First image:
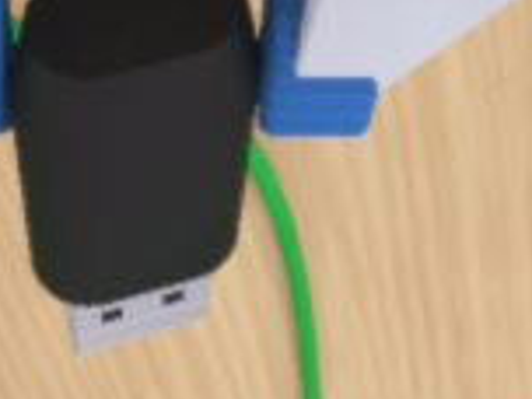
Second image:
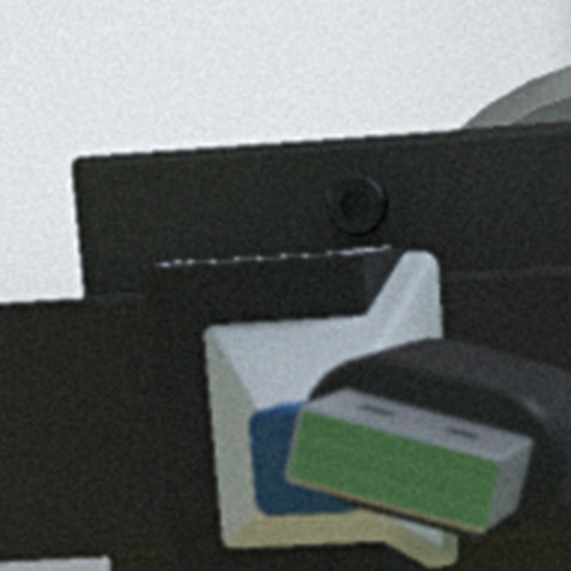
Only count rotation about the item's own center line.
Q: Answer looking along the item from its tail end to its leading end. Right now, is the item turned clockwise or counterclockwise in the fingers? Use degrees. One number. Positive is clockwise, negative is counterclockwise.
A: -18

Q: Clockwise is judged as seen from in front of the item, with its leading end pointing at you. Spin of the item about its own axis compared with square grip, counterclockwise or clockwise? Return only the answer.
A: Clockwise

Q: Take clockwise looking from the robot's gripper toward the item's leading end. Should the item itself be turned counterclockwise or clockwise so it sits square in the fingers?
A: Clockwise
